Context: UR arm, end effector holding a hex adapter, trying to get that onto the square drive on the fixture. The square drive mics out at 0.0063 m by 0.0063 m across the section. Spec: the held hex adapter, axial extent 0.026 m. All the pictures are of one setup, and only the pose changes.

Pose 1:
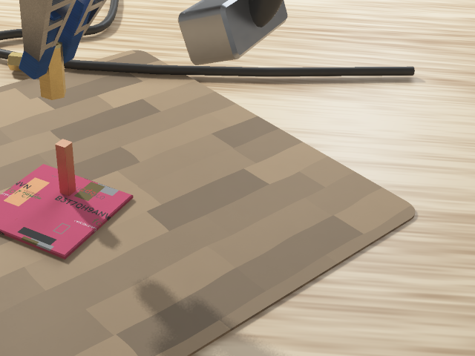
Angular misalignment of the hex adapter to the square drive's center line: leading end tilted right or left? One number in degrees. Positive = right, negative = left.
0
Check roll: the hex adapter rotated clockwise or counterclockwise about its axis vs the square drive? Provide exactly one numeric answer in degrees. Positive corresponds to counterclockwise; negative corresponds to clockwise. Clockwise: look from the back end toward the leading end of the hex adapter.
0
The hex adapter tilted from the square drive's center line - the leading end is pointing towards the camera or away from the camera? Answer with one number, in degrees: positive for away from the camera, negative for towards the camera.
-1
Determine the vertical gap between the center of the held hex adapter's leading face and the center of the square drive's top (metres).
0.0270 m

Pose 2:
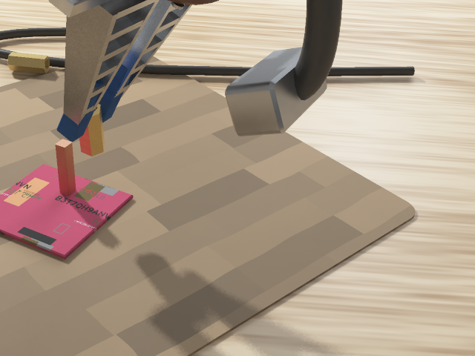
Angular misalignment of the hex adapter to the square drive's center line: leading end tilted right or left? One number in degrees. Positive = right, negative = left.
3
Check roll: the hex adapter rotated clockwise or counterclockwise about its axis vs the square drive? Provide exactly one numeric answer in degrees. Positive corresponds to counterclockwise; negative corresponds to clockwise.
0
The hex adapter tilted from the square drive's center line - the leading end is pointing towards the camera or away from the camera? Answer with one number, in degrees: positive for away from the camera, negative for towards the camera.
13
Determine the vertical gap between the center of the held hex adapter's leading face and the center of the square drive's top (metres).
0.0023 m

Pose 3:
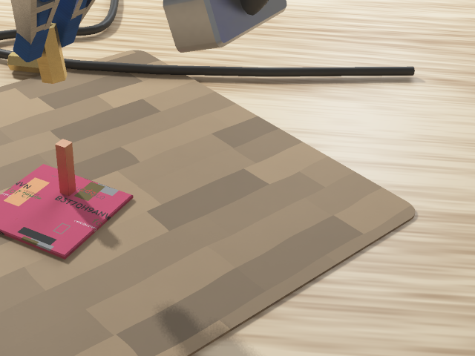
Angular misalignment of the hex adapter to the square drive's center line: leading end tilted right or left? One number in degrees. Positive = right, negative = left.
7
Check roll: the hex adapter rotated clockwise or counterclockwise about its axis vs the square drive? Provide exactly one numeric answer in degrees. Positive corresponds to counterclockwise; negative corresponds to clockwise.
1
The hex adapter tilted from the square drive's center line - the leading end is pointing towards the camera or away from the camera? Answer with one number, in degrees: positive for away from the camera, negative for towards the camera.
-6
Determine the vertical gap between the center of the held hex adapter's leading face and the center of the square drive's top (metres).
0.0370 m

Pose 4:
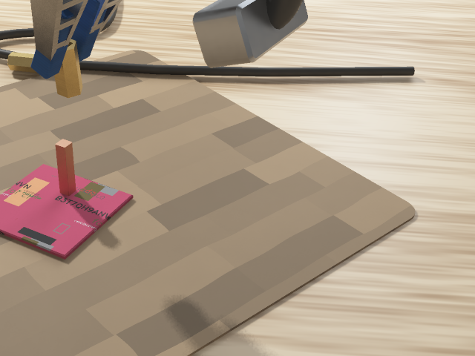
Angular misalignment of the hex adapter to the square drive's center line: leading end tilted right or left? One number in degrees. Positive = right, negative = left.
4
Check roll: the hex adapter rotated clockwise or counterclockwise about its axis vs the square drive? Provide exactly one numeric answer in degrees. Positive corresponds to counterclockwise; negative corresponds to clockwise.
-3
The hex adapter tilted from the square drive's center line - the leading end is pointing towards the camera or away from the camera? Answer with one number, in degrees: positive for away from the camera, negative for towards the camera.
8
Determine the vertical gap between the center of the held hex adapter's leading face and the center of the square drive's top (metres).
0.0314 m

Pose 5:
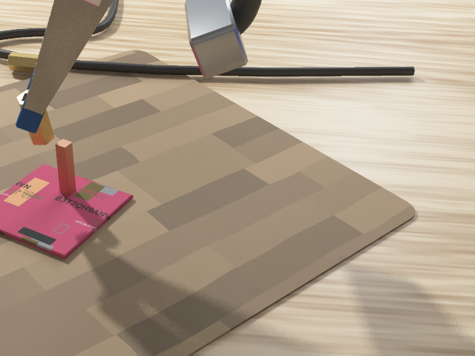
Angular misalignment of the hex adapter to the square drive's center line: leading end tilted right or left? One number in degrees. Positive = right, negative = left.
9
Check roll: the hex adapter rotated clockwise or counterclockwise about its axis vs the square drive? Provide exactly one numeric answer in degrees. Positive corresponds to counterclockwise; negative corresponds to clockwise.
24
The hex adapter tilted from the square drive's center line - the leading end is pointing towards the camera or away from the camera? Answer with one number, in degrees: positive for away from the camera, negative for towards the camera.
8
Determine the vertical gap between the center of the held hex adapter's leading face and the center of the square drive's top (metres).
0.0025 m

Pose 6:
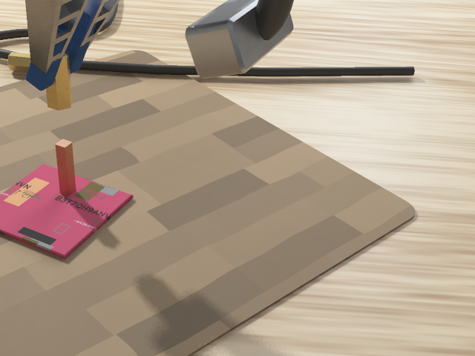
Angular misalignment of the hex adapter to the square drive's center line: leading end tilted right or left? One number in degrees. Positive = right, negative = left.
0
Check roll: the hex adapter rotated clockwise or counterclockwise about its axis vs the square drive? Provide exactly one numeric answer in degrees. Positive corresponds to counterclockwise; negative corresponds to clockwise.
0
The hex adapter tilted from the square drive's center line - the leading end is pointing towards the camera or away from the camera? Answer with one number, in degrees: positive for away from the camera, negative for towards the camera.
0
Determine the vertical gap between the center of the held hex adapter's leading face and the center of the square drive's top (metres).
0.0224 m

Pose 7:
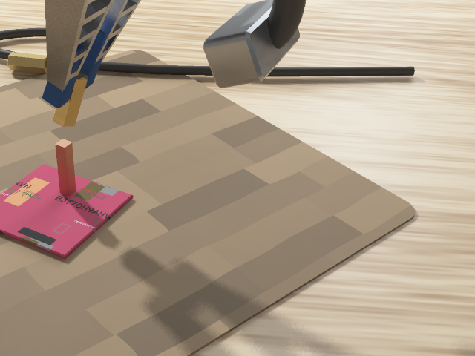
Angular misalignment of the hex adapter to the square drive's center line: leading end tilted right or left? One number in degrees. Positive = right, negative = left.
-17
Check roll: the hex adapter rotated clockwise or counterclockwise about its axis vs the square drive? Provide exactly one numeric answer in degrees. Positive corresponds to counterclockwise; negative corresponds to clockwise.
4
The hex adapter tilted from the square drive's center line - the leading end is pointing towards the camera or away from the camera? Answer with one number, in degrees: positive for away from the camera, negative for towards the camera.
-2
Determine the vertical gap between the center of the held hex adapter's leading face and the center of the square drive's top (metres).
0.0109 m
